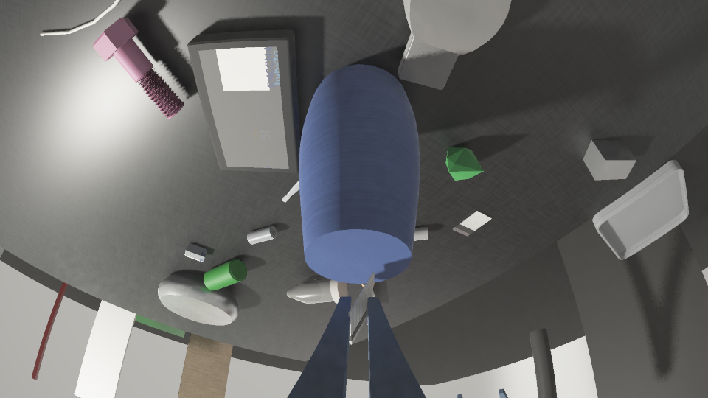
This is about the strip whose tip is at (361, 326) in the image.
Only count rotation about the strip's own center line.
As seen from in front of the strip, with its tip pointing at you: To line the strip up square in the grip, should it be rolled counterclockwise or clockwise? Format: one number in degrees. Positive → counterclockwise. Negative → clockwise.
-26
